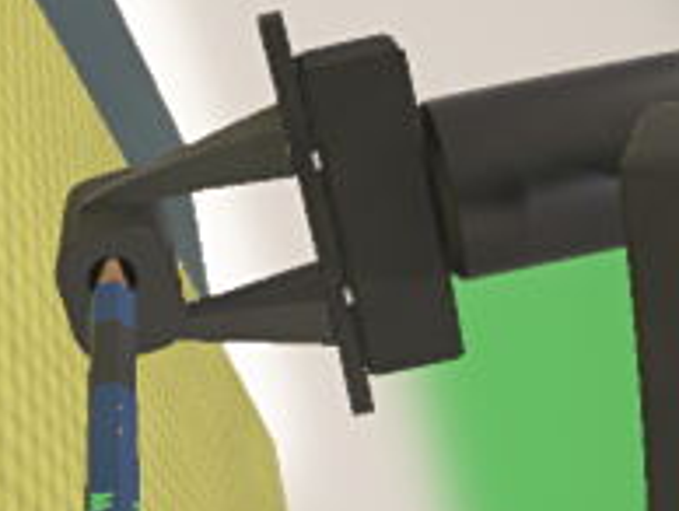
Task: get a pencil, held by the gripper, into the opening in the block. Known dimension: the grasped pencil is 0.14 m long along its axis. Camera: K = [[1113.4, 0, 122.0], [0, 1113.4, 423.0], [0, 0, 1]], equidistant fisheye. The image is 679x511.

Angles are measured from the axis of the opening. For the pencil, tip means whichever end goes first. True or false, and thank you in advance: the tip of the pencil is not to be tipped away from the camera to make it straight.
False

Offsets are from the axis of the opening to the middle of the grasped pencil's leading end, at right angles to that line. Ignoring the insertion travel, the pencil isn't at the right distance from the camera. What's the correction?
Move it farther from the camera.
